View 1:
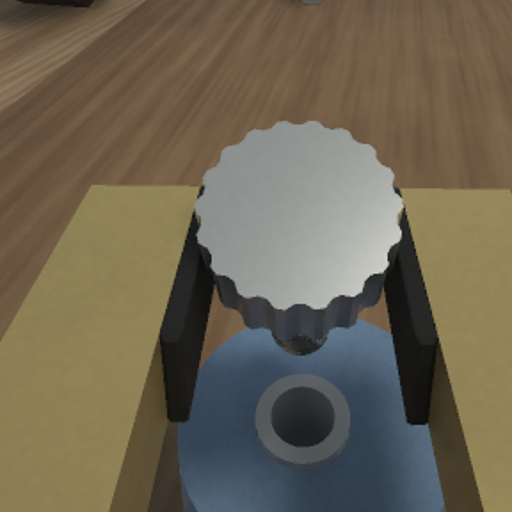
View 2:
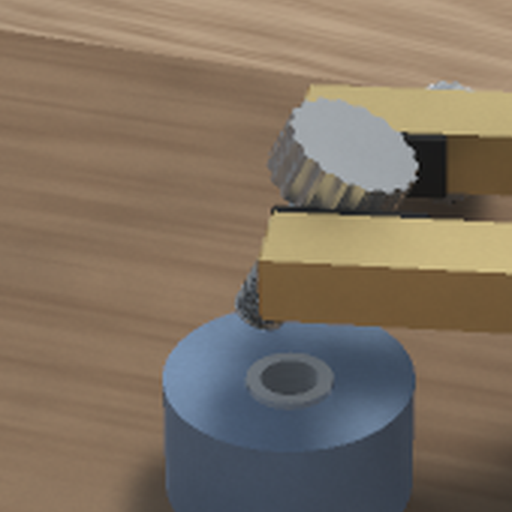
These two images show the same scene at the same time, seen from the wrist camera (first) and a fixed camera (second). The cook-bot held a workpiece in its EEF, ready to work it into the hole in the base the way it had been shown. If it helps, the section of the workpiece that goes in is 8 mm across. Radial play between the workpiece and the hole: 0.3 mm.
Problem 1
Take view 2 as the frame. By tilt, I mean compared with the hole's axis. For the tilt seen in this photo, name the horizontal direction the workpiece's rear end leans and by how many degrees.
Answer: Right, 24°
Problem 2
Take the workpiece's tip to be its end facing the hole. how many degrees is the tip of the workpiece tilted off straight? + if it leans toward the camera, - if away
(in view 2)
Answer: -5°
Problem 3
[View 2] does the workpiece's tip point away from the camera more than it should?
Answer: yes
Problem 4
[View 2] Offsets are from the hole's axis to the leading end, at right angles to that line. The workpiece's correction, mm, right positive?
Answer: 4 mm
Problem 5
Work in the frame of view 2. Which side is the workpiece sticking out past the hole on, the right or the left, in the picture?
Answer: left
